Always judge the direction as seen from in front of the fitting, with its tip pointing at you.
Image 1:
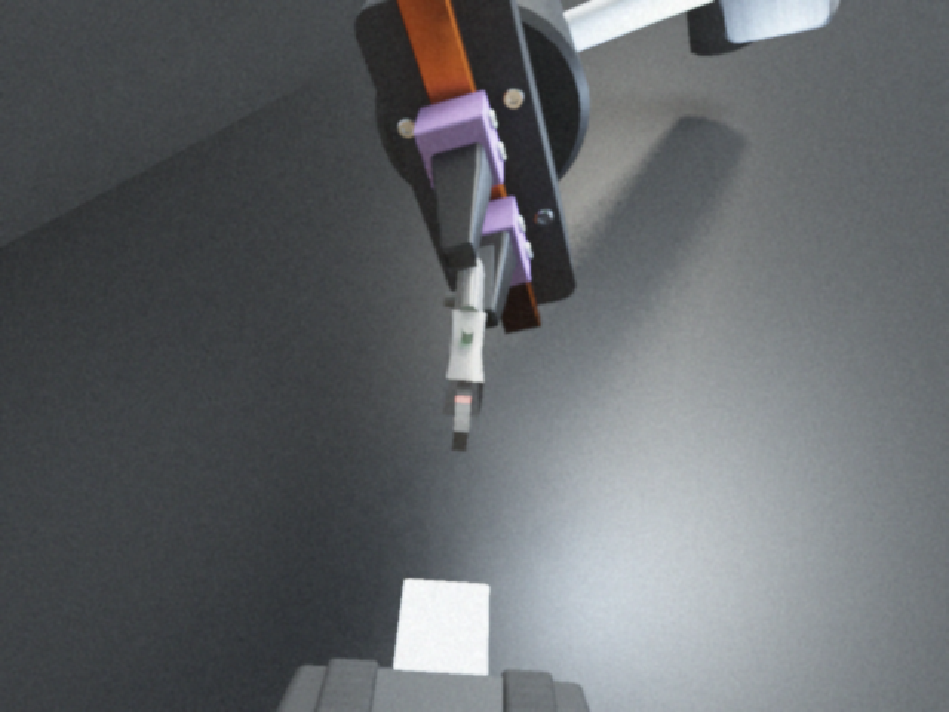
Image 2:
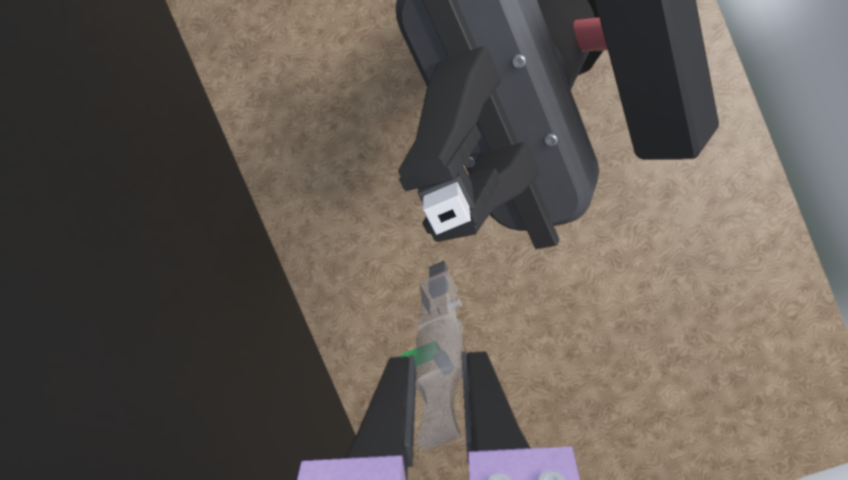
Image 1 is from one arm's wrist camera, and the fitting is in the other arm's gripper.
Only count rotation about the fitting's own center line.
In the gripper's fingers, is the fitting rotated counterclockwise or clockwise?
Clockwise
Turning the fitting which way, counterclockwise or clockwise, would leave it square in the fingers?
Counterclockwise
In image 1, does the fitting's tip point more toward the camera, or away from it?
Toward
